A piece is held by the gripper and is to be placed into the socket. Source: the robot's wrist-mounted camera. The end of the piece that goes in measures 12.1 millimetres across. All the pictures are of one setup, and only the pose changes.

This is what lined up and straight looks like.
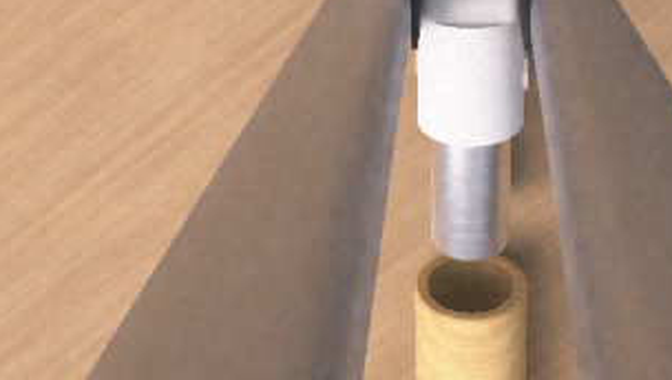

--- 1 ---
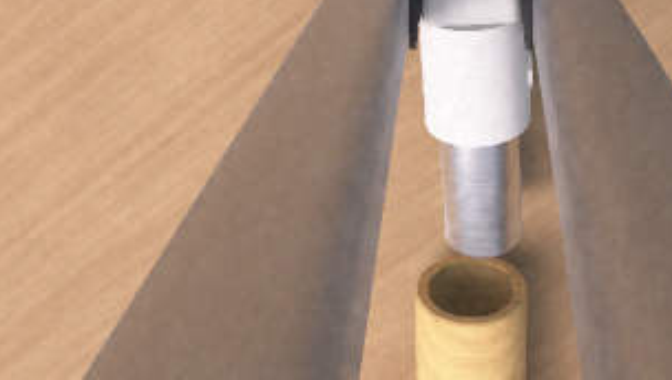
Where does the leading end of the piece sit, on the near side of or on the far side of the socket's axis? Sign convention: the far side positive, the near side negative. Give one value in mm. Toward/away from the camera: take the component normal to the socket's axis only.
1
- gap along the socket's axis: 9 mm

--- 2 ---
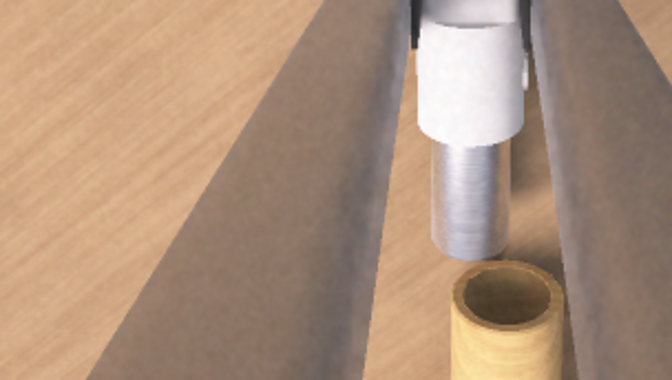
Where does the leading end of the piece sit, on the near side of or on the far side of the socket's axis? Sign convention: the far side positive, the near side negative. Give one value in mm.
1
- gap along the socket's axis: 9 mm

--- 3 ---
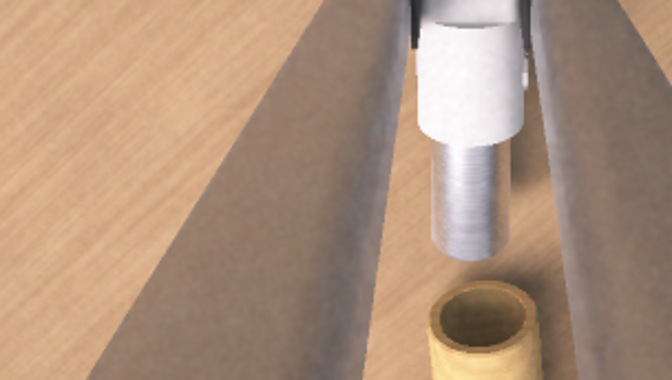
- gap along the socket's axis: 14 mm
